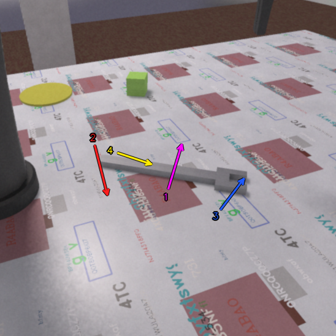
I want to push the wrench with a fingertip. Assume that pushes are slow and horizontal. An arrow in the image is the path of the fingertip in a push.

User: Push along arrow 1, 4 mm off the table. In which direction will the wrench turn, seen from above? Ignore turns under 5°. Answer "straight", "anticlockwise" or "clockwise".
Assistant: clockwise
